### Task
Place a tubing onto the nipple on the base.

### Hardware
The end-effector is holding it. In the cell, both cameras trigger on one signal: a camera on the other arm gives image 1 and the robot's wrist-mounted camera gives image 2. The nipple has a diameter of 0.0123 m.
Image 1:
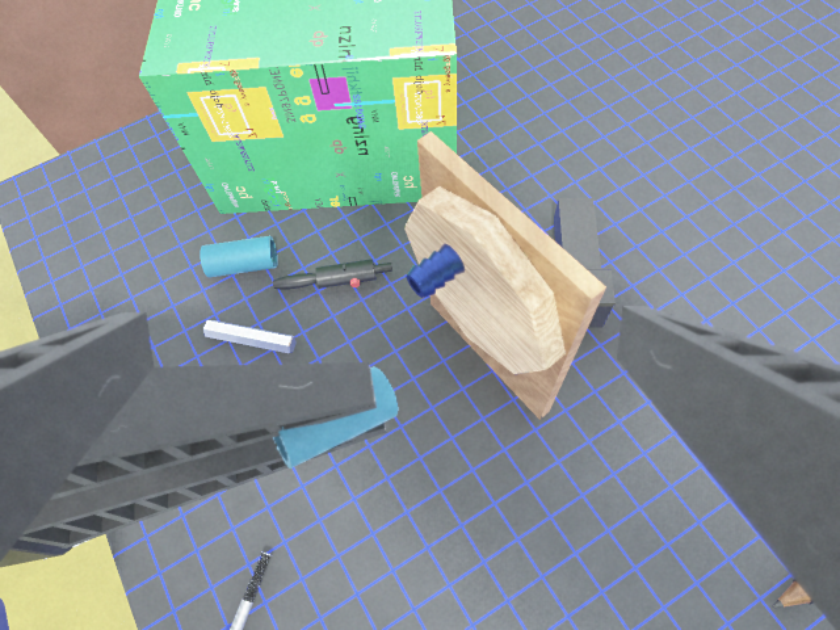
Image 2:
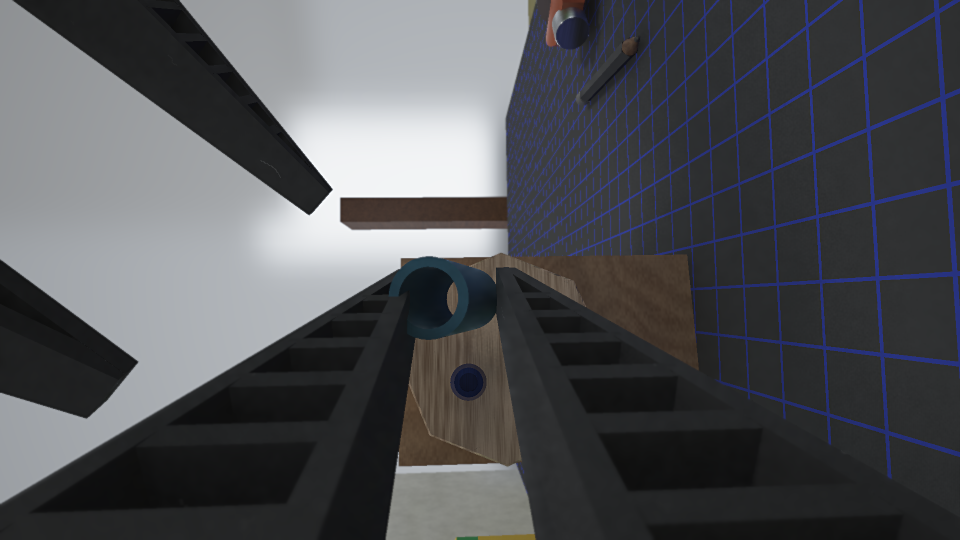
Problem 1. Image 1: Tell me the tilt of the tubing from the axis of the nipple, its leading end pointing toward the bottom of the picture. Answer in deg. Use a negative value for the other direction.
12
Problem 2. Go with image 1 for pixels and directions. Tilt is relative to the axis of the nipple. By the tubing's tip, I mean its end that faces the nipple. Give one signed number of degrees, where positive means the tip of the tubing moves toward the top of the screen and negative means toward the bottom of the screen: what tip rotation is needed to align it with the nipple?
12
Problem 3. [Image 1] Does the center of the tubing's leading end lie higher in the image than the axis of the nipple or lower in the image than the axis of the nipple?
Lower
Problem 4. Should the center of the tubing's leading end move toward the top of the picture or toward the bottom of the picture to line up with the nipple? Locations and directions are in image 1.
Up
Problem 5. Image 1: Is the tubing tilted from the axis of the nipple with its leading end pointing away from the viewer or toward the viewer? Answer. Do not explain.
Away
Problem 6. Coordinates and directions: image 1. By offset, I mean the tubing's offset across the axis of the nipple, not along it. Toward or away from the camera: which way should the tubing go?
Away from the camera
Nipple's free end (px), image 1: [415, 286]
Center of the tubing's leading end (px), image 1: [384, 391]
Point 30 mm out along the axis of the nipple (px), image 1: [344, 338]
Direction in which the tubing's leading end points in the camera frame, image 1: [0.84, -0.36, 0.41]
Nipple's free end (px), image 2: [468, 382]
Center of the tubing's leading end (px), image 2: [468, 298]
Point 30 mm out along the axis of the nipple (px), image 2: [471, 385]
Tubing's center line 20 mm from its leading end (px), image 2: [448, 298]
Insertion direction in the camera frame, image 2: [-0.05, 0.18, 0.98]
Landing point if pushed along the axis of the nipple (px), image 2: [467, 311]
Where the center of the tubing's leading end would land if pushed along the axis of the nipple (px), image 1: [459, 333]
